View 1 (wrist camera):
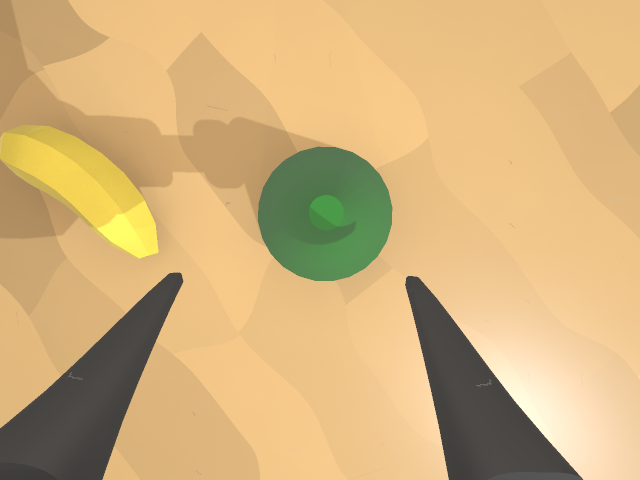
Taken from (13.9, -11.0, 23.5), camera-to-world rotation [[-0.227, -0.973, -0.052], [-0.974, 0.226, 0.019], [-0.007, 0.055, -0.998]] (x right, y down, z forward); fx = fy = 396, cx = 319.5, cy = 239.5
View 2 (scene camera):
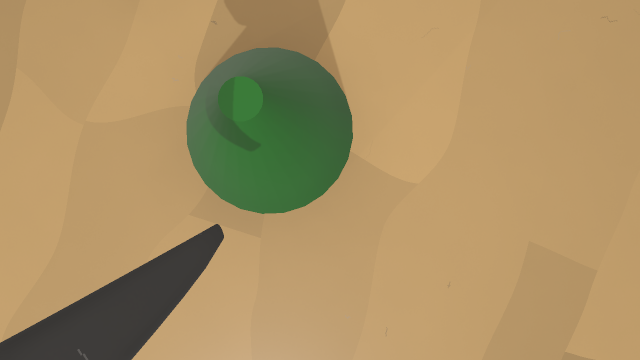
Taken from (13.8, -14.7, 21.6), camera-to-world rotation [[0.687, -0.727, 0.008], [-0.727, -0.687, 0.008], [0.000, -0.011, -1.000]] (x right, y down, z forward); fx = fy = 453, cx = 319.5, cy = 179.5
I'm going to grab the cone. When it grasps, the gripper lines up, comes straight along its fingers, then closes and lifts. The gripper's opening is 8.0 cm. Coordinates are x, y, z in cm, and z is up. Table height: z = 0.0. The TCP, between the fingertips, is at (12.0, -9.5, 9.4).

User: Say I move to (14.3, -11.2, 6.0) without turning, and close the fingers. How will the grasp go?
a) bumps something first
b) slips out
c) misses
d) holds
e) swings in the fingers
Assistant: d
